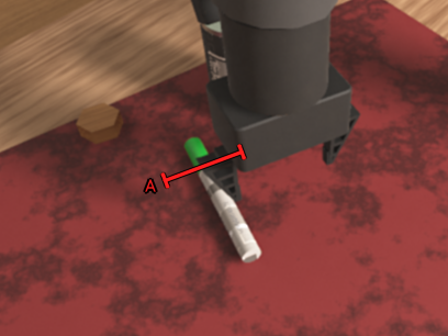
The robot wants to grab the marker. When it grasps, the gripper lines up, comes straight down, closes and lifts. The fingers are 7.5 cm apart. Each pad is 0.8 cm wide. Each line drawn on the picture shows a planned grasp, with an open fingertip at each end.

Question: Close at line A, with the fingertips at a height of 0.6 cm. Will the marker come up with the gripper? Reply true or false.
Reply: true
